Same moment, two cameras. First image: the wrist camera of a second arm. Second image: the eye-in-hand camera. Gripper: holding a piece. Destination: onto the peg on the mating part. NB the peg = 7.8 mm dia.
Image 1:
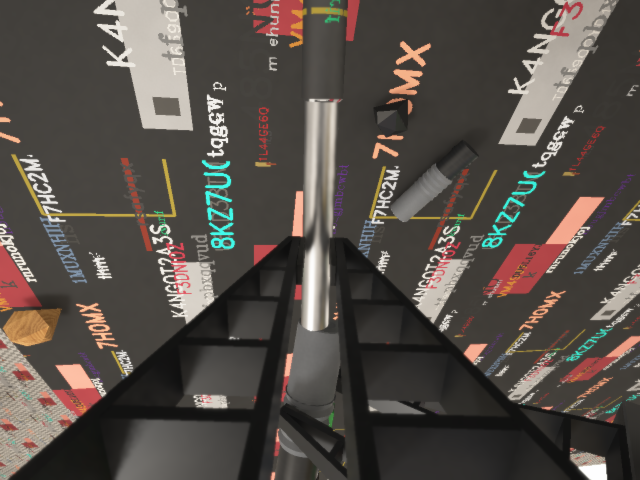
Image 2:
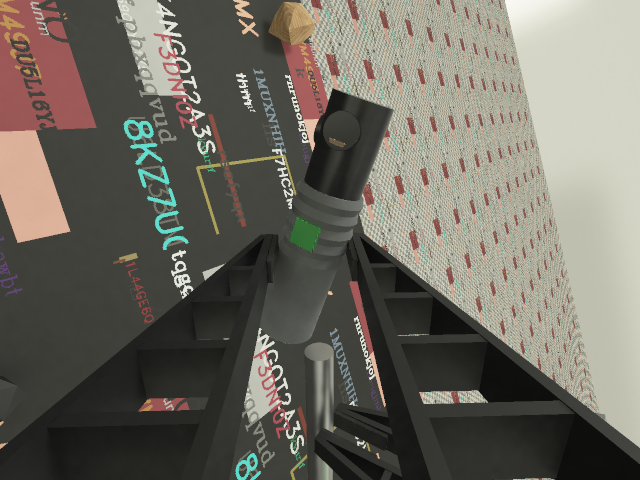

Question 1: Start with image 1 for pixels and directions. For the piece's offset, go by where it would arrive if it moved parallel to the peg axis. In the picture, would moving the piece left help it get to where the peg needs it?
Yes

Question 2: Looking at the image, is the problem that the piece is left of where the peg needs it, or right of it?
It's right of it.

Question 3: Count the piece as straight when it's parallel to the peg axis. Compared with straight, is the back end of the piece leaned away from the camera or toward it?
Toward the camera

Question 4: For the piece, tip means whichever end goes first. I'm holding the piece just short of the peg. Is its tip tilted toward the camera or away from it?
Away from the camera.

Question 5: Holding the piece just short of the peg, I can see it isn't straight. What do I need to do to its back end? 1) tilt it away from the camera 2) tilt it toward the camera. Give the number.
1

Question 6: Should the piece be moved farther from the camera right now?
No

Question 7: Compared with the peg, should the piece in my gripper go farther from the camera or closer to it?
It should go closer to the camera.

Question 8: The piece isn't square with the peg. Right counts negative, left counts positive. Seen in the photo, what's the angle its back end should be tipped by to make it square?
-7.4°
